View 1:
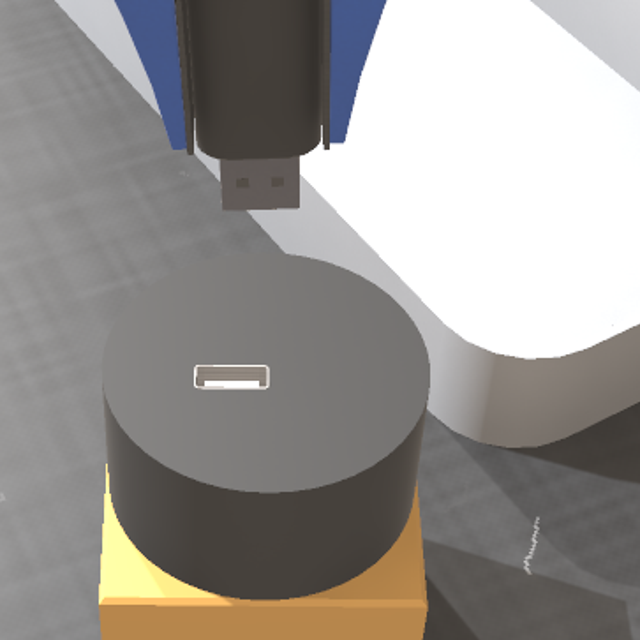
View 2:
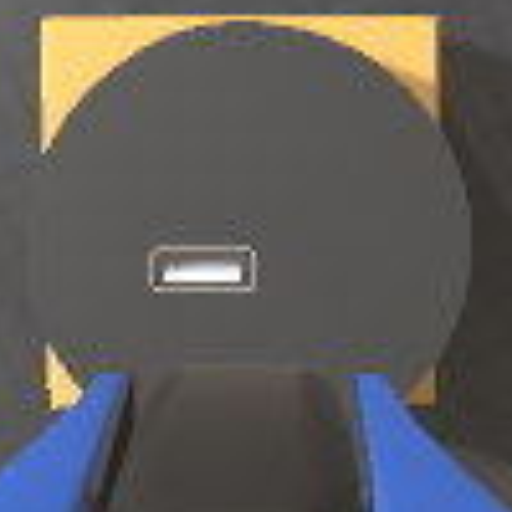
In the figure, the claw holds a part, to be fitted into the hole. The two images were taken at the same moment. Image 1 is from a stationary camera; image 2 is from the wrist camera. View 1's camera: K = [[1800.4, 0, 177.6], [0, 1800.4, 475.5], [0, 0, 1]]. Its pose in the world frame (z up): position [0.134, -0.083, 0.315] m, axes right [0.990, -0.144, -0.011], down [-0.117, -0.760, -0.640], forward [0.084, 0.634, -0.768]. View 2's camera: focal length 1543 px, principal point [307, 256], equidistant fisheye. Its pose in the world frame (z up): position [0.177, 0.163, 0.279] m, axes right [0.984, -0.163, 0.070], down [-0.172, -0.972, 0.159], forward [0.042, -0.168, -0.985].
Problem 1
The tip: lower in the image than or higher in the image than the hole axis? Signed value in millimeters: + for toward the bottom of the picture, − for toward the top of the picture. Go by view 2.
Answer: 4.5
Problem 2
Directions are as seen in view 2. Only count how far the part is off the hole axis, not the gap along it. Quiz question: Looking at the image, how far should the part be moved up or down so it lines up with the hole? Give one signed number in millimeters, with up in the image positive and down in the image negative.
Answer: +4.5 mm
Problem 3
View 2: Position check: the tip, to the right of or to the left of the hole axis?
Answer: Right
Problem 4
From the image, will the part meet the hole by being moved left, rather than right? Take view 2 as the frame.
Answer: Yes
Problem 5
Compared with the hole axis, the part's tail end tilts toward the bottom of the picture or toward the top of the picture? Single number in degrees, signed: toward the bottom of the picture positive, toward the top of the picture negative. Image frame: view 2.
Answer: -0.5
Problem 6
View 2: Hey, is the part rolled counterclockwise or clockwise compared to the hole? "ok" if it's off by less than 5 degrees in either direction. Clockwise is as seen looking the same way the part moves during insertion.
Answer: ok
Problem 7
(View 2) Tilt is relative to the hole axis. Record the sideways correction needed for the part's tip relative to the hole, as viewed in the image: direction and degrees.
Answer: Left, 3.0°
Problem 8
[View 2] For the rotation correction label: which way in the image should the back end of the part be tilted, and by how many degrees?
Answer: Right, 3.0°
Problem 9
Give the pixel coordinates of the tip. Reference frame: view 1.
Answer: [260, 201]
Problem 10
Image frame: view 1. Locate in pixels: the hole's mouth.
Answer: [231, 376]
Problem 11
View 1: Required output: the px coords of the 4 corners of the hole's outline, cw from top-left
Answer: [196, 366], [266, 366], [267, 387], [195, 387]
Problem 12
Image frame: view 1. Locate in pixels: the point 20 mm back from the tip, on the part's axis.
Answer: [257, 97]
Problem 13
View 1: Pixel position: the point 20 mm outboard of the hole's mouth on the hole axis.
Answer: [233, 295]
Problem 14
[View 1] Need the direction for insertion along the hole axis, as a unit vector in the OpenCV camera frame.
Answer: [0.01, 0.64, 0.77]
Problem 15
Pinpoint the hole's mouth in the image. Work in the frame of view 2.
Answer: [202, 270]
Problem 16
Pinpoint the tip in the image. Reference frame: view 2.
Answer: [244, 388]
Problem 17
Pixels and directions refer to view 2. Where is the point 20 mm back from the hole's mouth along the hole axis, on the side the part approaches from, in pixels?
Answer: [203, 299]
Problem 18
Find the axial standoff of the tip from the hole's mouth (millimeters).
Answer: 44.7
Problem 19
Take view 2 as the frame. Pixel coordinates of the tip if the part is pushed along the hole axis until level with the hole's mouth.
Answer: [234, 304]
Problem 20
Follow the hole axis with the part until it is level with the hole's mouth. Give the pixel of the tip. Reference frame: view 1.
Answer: [254, 396]
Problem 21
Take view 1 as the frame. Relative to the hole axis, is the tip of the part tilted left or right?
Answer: Right
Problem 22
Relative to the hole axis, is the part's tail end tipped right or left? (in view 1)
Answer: Left
